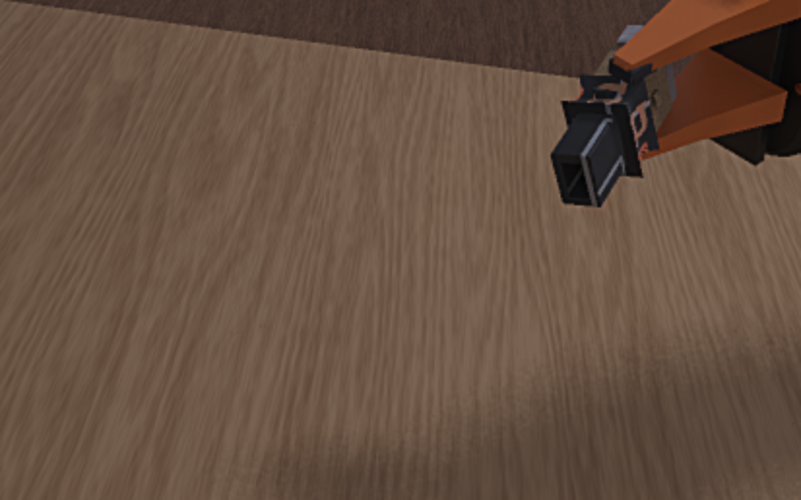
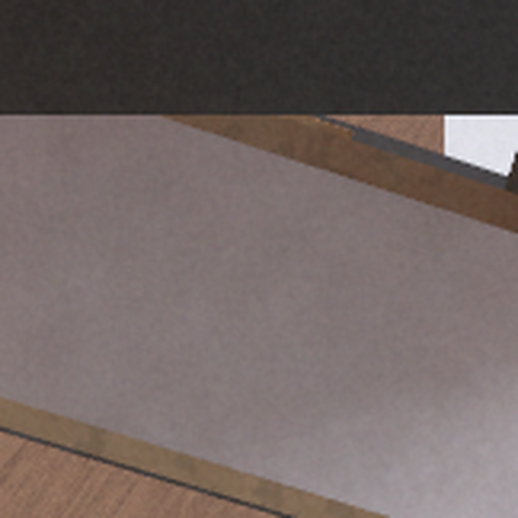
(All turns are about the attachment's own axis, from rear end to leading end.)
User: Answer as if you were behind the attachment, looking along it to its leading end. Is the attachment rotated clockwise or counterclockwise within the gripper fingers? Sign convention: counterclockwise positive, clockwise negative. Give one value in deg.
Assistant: -17
